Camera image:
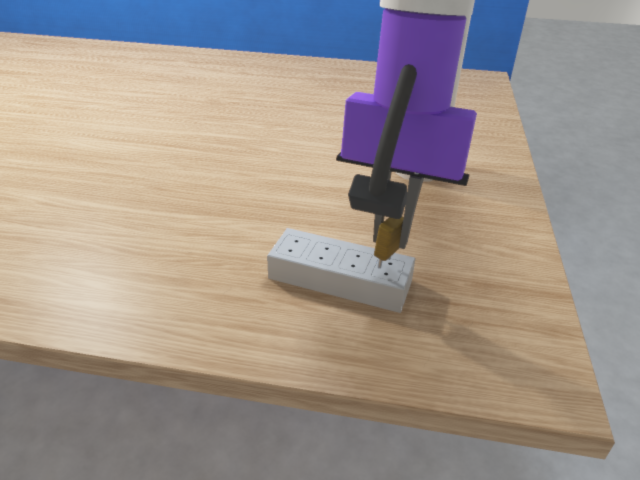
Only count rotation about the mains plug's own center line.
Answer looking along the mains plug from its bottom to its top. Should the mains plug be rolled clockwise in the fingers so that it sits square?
Yes
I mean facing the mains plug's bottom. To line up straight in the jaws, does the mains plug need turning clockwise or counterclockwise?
Clockwise
